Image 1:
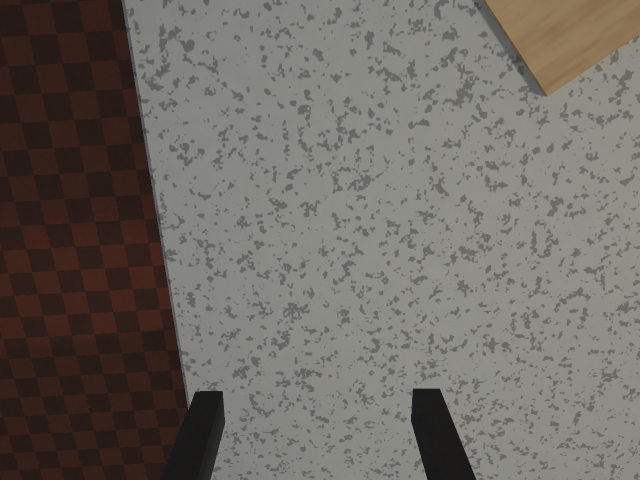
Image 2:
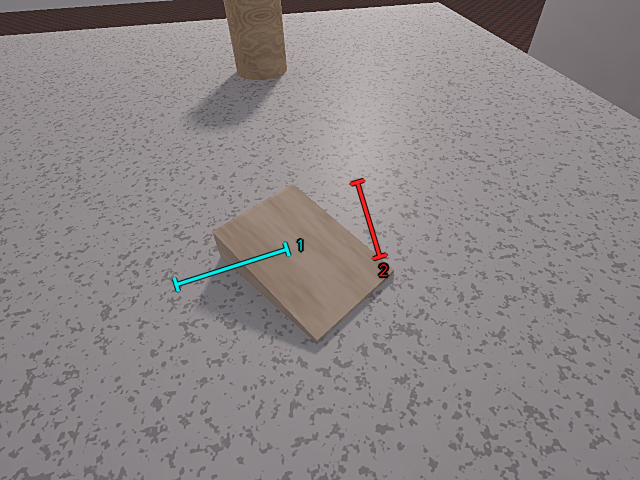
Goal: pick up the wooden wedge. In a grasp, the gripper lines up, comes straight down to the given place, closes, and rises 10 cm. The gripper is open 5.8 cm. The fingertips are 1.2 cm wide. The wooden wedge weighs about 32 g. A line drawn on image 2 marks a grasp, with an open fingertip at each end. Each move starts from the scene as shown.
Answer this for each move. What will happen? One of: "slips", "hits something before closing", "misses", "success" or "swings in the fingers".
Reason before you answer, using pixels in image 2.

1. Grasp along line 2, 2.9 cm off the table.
Open fingertips: (357, 182) and (379, 256)
Way in: clear.
Between the pads: nothing. They close 2.0 cm short of it.
Answer: misses

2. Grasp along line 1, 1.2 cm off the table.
Open fingertips: (176, 284) and (286, 249)
Way in: a finger hits the wooden wedge at (284, 240).
Answer: hits something before closing
